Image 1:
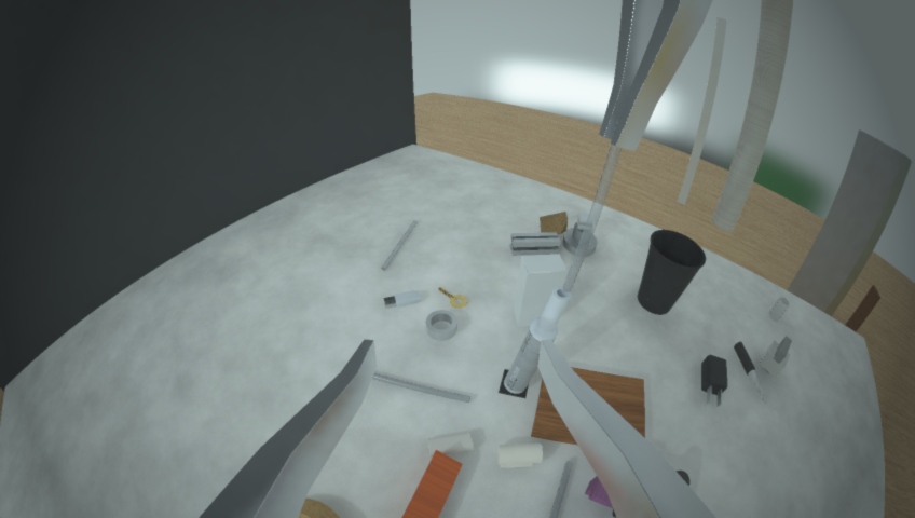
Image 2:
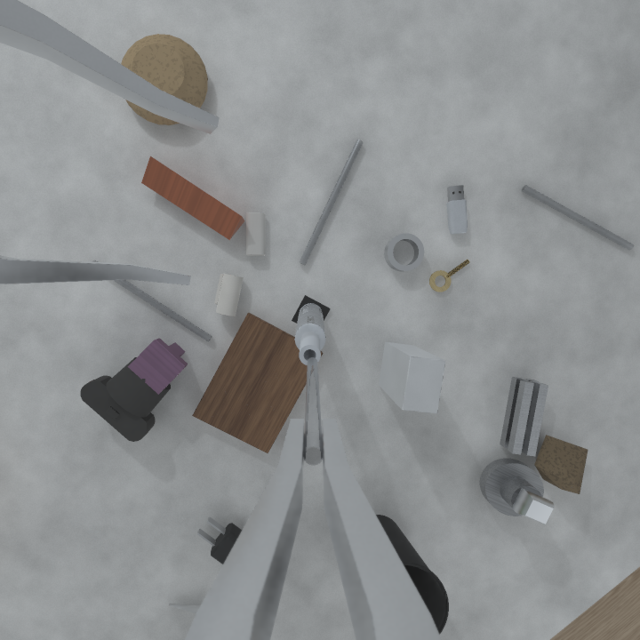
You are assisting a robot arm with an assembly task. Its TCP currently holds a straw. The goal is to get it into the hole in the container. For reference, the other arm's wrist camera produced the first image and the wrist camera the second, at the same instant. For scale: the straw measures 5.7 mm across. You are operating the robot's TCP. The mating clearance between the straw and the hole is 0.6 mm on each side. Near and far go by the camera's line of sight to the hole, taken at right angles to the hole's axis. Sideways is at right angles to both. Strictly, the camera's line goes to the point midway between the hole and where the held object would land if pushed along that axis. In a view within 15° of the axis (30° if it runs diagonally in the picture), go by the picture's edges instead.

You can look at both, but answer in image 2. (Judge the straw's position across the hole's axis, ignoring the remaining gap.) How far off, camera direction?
3.4 mm too far from the camera.
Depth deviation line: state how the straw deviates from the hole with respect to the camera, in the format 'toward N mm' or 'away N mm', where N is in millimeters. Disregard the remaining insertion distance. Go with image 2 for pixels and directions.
away 3.4 mm
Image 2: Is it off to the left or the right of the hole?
right
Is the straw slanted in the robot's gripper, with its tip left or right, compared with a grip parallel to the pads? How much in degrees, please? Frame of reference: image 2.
0°
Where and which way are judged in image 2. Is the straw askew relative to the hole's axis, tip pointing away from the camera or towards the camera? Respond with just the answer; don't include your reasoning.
Away
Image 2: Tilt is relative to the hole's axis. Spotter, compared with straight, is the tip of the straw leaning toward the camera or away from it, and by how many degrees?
Away from the camera, 4°
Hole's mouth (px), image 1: (562, 293)
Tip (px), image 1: (566, 289)
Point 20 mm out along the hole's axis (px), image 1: (573, 269)
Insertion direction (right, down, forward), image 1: [-0.13, 0.76, 0.64]
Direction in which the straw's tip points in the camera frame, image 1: [-0.06, 0.75, 0.66]
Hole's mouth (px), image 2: (309, 355)
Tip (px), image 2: (312, 362)
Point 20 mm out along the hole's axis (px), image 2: (309, 367)
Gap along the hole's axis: 2.1 mm
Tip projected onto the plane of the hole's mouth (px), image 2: (312, 361)
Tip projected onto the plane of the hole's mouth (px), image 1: (565, 291)
